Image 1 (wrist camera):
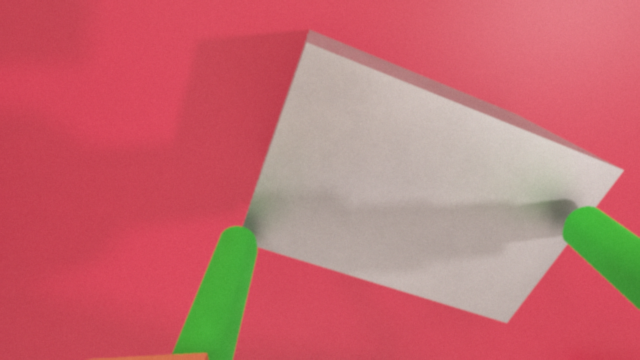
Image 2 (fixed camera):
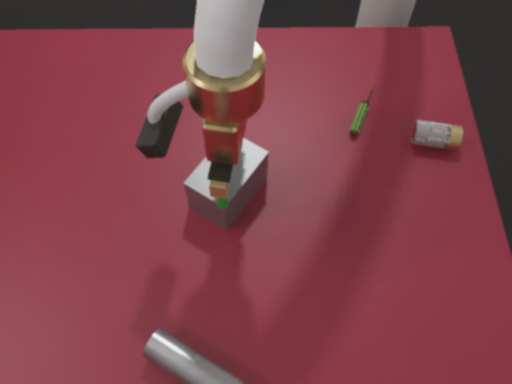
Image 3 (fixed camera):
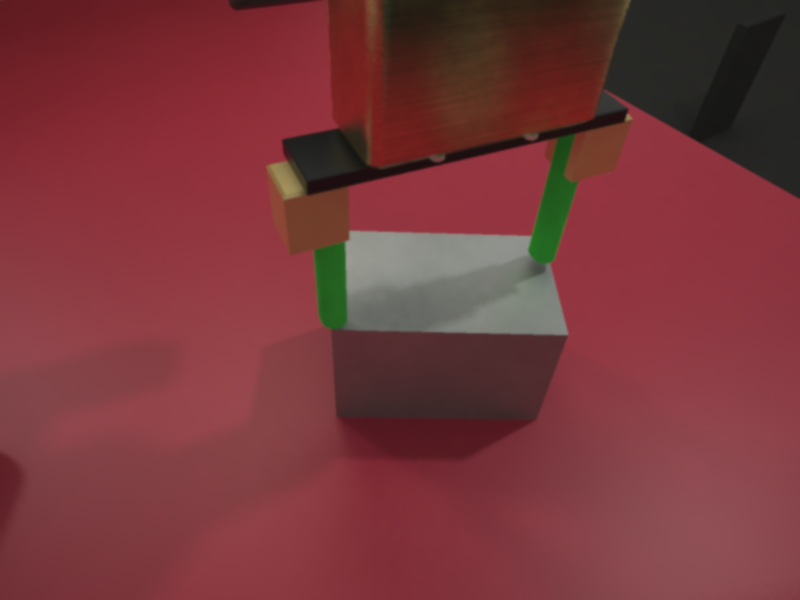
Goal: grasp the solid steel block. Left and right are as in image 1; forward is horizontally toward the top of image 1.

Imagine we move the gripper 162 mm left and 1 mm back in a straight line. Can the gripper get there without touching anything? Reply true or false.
true
